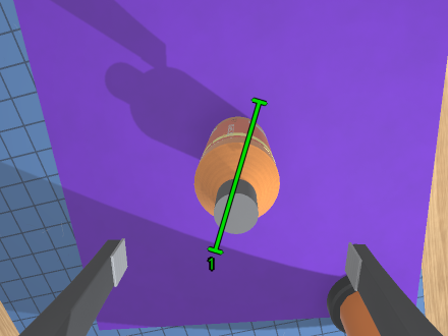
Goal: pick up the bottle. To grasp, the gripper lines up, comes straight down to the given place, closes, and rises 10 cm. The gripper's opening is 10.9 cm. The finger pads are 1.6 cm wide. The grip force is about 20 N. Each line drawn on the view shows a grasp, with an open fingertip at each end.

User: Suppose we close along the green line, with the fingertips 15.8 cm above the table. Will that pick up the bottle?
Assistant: Yes
